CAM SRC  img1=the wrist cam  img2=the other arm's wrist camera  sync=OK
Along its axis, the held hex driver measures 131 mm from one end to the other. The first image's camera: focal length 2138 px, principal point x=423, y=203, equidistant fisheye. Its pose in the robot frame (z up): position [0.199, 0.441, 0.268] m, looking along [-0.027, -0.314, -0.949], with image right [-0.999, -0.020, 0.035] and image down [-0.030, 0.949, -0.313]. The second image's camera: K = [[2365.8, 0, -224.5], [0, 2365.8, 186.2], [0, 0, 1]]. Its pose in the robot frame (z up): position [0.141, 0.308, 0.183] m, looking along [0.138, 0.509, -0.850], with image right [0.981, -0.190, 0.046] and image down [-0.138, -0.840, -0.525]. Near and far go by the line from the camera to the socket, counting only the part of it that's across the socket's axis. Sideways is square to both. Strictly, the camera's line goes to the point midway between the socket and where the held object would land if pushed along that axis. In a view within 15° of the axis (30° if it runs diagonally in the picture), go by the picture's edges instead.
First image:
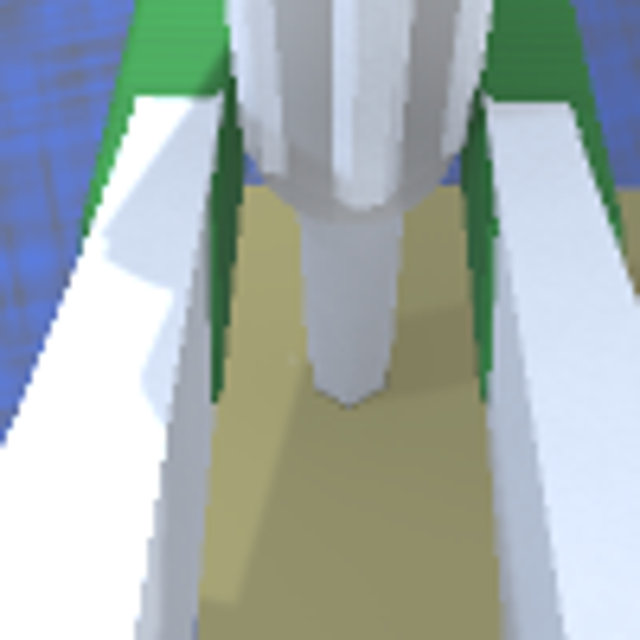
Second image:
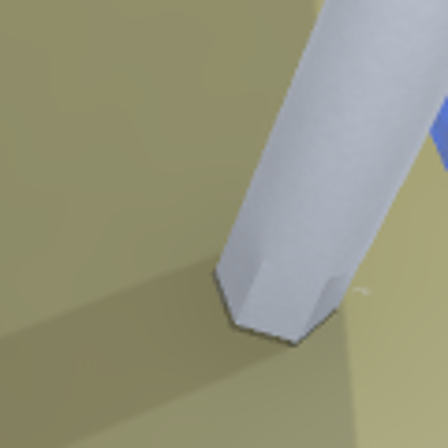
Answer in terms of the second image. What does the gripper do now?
It's lined up and straight, so guide it straight in.
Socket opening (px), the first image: x=349, y=368
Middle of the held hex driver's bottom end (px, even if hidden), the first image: x=349, y=367
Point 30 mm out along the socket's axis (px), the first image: x=349, y=296
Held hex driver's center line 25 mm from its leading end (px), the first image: x=349, y=309
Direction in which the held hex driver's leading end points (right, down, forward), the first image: [-0.04, 0.31, 0.95]
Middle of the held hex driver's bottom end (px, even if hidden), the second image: x=275, y=291
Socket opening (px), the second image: x=273, y=291
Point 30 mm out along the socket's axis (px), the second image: x=380, y=59
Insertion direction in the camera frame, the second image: [-0.05, 0.53, 0.85]
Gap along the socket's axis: 0.2 mm
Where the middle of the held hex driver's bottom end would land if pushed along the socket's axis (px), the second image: x=274, y=292
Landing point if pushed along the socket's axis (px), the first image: x=349, y=368
